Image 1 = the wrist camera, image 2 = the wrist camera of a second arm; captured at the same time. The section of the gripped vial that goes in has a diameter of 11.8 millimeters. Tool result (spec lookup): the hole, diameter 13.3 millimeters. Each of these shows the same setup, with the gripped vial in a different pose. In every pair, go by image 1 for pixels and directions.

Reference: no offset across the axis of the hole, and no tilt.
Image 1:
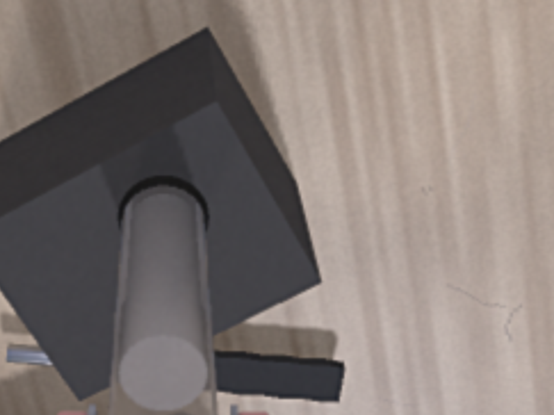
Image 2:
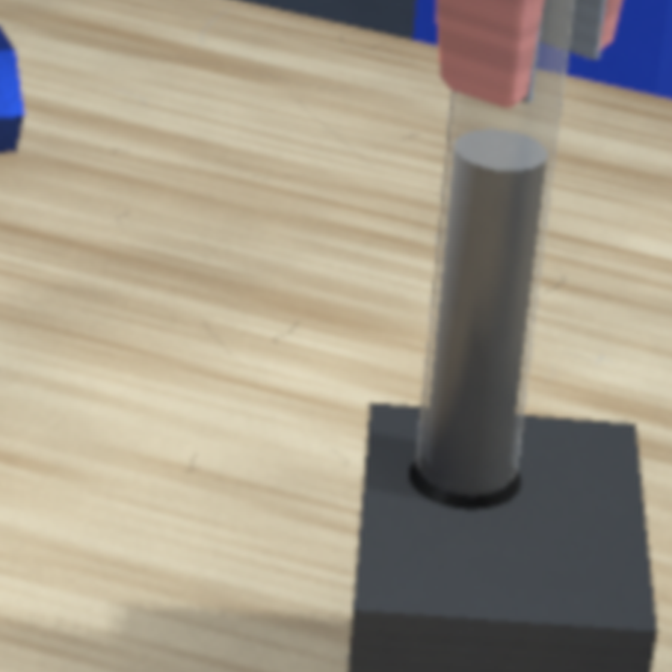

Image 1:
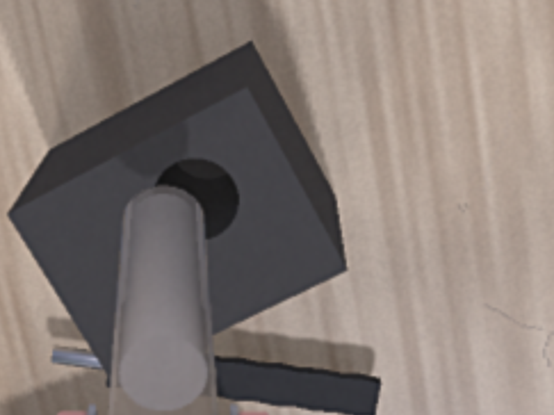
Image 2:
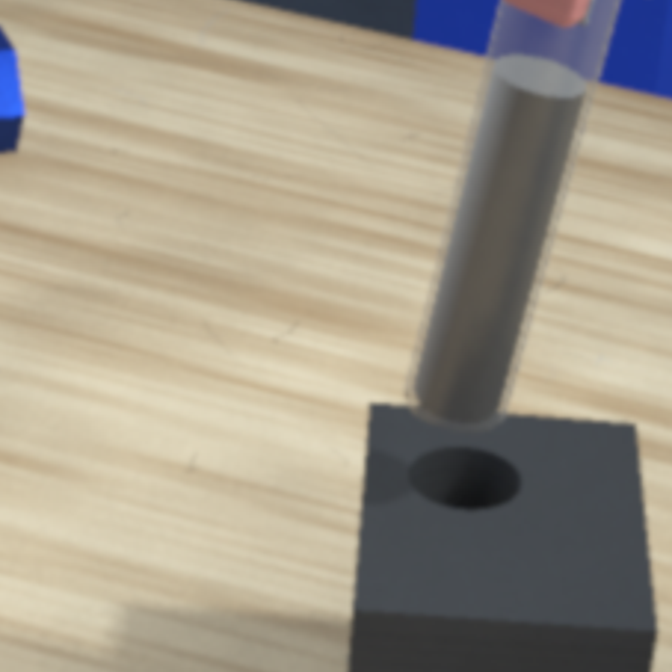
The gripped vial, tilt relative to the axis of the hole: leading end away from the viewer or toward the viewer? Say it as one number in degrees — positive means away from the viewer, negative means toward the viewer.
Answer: -5
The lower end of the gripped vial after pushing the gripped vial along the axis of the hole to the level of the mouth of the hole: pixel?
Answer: [169, 196]
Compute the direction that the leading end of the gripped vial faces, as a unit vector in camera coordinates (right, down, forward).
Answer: [0.00, -0.43, 0.90]
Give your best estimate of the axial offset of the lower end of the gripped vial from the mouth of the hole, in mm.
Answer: 11.4 mm

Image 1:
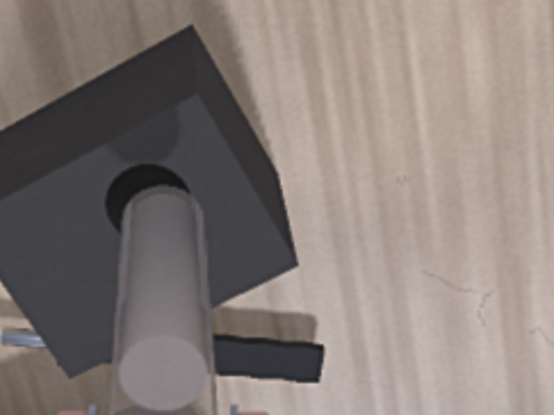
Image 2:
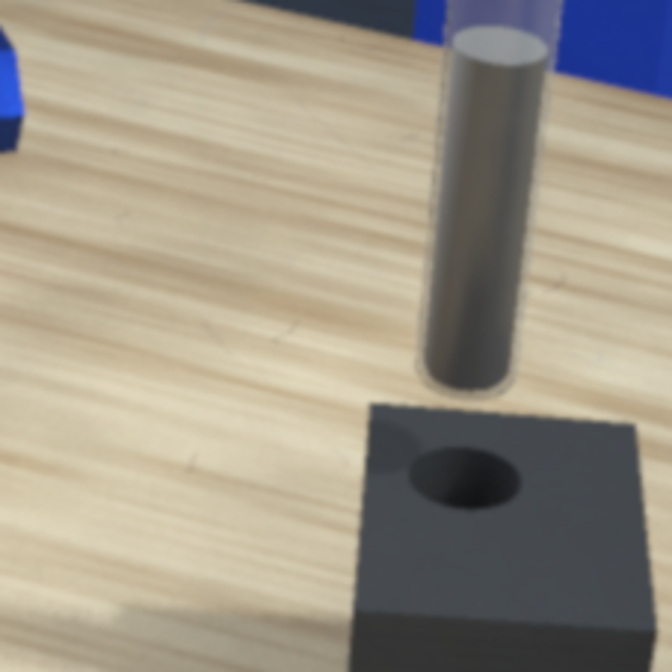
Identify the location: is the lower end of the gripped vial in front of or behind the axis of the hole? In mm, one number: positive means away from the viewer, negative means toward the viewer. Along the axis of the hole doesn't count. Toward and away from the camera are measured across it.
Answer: -2.6
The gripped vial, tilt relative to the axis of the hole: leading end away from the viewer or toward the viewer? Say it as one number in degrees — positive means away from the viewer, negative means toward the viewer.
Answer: 0
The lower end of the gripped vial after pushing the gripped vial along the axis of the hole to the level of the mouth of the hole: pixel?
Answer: [163, 188]
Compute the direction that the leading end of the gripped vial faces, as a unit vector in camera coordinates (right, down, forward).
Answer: [0.00, -0.43, 0.90]
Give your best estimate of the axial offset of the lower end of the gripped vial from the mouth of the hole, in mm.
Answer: 11.7 mm
